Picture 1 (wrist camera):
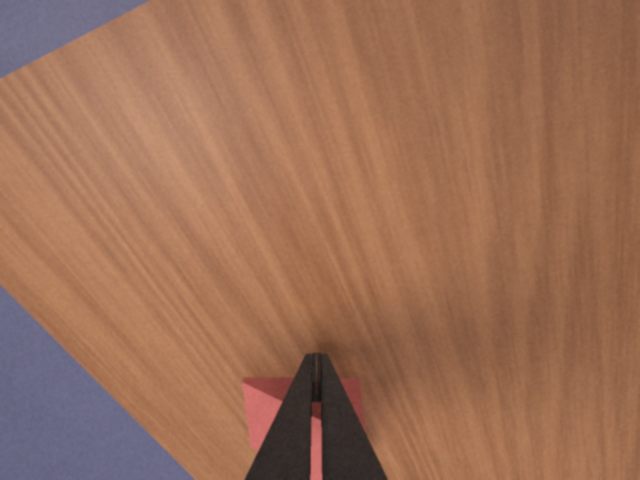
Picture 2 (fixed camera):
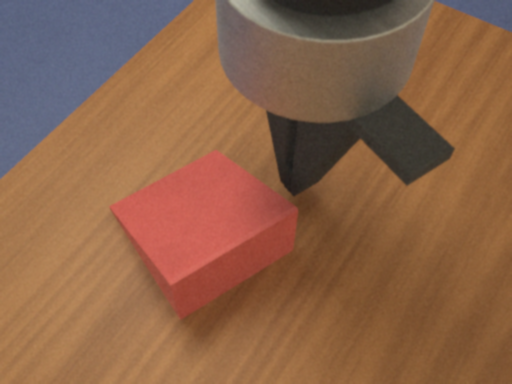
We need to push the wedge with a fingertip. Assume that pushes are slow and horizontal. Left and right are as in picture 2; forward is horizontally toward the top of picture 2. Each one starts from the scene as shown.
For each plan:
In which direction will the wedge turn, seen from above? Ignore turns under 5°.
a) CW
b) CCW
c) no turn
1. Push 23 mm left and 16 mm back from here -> c
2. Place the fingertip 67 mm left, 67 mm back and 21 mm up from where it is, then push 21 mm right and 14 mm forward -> b
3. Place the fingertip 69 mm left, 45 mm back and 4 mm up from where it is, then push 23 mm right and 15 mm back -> b
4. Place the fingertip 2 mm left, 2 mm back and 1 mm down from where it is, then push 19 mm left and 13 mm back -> c
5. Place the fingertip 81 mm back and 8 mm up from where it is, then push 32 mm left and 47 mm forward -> c
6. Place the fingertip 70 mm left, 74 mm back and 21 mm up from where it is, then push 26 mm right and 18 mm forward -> b
